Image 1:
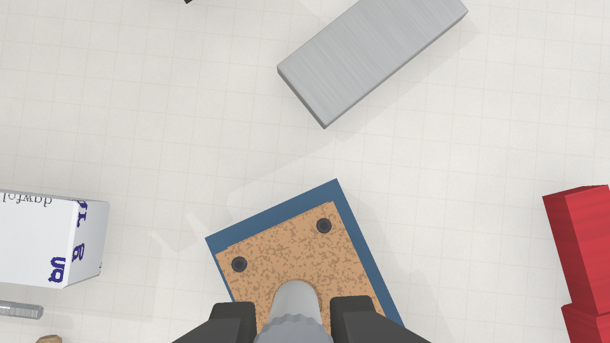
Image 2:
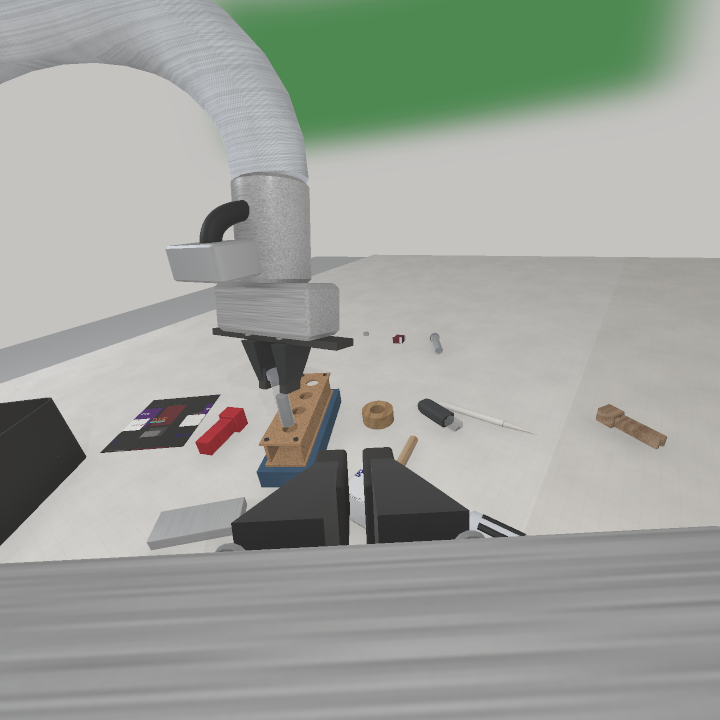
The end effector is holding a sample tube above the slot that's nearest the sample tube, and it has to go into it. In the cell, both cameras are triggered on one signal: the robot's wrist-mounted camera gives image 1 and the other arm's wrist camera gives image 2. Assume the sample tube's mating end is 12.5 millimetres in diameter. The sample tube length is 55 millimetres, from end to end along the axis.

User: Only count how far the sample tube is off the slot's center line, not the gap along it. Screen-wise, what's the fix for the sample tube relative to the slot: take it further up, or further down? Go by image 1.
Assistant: Take it further down on the screen.
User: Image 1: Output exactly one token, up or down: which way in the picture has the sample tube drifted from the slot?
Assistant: up
